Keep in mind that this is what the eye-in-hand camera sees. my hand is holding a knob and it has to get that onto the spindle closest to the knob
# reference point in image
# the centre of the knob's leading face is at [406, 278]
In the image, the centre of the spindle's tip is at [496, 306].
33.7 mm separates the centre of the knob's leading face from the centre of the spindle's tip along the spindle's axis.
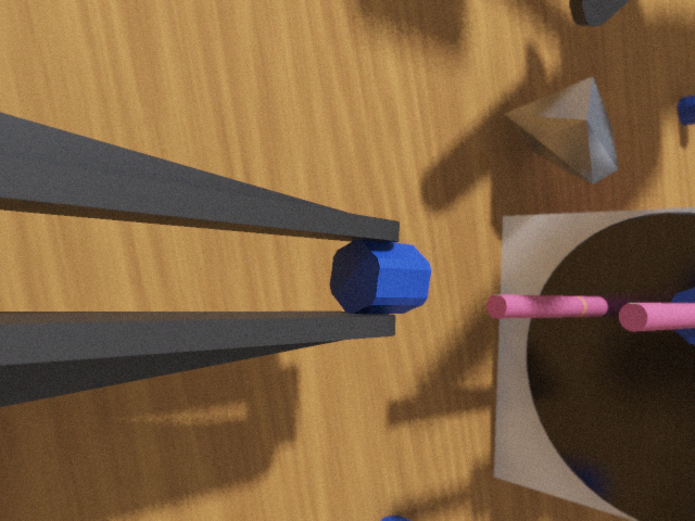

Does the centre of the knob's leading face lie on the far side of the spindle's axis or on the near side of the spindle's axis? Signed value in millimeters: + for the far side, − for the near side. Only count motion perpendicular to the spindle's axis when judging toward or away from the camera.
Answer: 0.6
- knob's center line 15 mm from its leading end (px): [356, 276]
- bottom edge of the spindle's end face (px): [496, 318]
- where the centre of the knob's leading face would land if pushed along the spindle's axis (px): [494, 282]
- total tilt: 0°
